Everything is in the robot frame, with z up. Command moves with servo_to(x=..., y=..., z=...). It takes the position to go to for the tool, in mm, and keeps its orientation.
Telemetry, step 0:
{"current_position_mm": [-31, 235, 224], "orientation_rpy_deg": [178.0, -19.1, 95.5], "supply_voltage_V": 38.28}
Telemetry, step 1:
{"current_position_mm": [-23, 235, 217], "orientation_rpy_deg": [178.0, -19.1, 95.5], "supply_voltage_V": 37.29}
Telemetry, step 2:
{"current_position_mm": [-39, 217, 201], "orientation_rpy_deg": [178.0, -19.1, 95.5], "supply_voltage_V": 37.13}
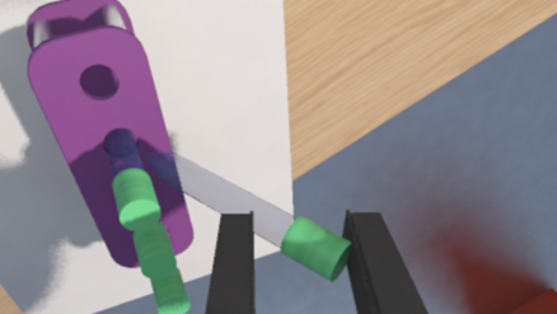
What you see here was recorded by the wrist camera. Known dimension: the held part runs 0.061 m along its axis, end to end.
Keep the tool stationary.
servo_to(x=-39, y=217, z=201)
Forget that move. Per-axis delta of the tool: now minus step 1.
[-16, -18, -16]
